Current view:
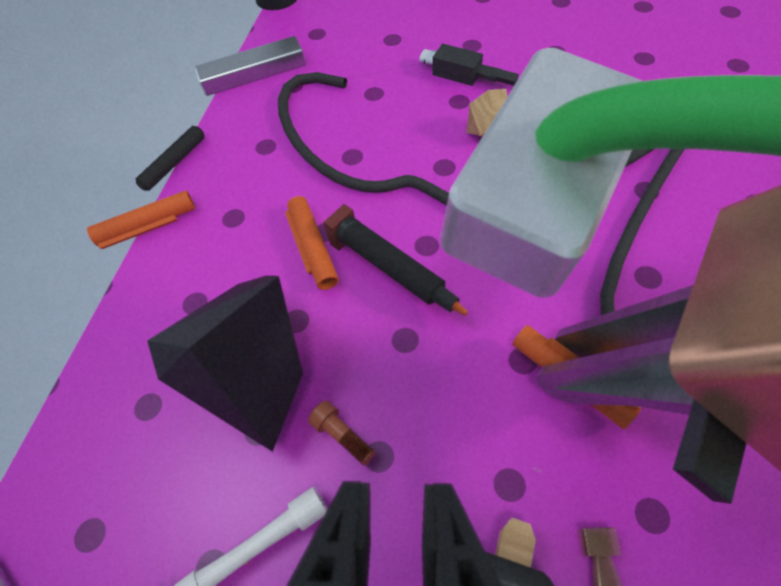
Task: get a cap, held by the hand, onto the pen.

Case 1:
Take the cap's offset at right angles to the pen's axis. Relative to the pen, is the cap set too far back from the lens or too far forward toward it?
Too far back from the lens, 3.0 mm.
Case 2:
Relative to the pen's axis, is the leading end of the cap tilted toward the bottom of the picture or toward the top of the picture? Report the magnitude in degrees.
2° up
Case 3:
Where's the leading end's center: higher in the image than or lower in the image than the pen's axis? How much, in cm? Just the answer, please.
0.59 cm higher
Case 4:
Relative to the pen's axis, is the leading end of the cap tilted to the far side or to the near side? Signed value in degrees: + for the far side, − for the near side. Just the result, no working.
-1
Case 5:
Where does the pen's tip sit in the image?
[466, 313]
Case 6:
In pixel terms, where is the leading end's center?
[519, 334]
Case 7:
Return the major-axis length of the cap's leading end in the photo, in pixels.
26
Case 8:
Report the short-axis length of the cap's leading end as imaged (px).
3
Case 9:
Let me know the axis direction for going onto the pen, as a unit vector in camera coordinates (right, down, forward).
[-0.75, -0.55, 0.37]
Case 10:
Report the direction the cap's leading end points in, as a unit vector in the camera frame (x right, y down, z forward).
[-0.73, -0.58, 0.36]
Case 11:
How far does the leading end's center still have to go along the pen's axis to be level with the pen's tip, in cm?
2.40 cm
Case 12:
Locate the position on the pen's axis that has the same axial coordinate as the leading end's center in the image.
[510, 345]
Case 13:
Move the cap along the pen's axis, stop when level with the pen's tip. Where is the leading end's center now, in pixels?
[475, 303]
